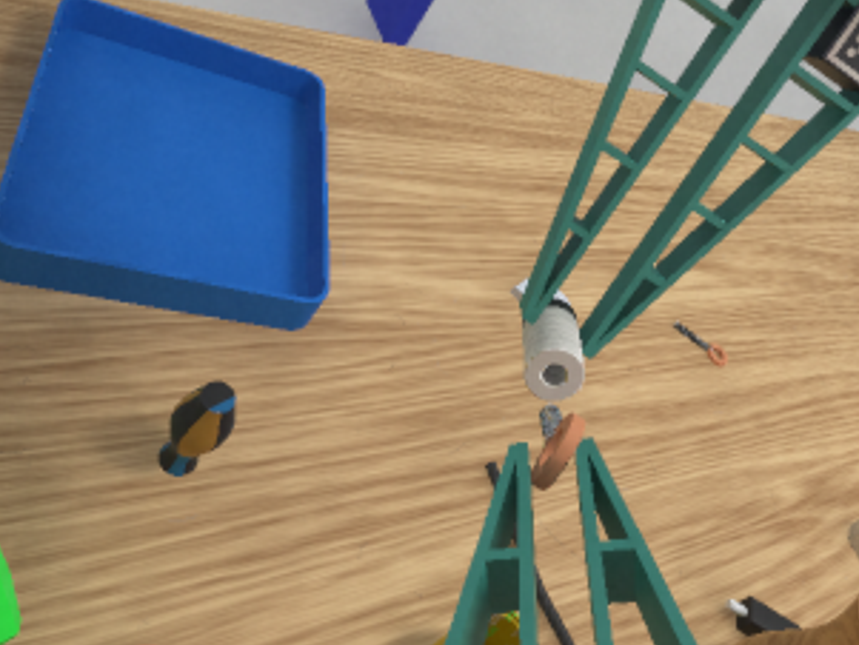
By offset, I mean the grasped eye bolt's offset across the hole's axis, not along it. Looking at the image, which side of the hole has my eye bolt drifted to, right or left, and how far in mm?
Left, 2 mm

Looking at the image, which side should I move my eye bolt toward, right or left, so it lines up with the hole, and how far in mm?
Right, 2 mm

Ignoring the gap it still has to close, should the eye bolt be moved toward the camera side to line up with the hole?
Yes

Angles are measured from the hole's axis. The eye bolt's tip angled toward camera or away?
away
